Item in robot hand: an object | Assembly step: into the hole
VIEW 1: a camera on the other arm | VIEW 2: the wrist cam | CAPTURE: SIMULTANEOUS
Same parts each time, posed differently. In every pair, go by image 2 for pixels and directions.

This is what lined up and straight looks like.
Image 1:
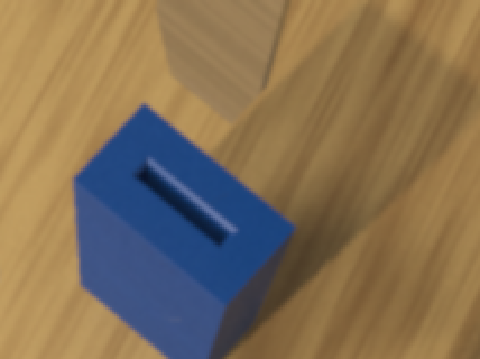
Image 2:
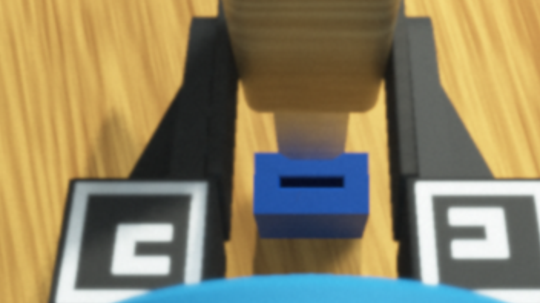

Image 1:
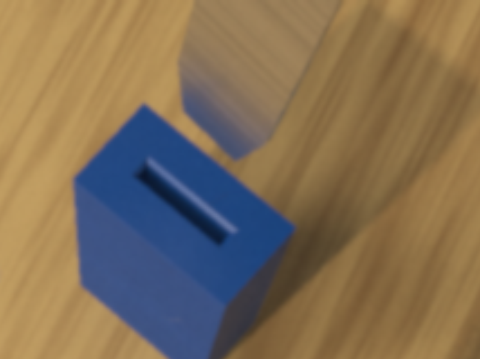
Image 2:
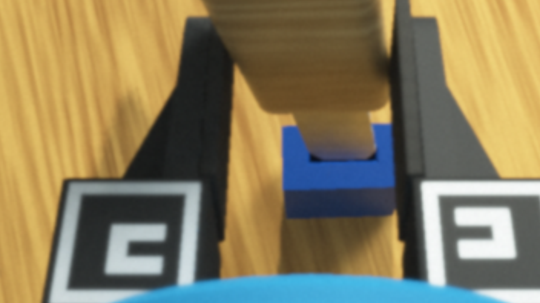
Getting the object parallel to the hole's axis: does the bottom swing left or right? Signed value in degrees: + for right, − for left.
-6
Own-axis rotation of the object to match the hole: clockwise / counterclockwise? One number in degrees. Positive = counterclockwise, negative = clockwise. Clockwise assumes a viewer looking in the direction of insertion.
2
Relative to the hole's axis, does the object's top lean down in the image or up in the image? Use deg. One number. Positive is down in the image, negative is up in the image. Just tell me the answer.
0
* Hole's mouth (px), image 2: (342,155)
